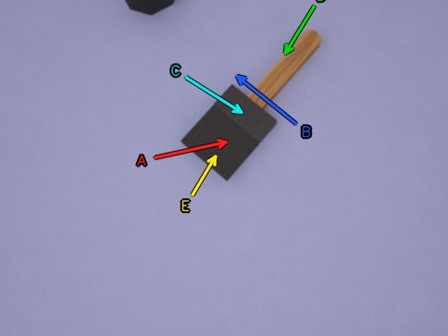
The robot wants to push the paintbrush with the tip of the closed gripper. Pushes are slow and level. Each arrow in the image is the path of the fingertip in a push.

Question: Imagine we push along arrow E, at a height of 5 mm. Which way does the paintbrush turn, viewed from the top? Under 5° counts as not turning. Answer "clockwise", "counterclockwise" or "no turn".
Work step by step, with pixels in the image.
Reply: The push goes from (192, 194) to (215, 156).
In the image, it goes mostly up.
The center of mass is at (249, 109).
The push's line passes through the center of mass.
Pushing up, through the center of mass, slides it with almost no turn.
Answer: no turn
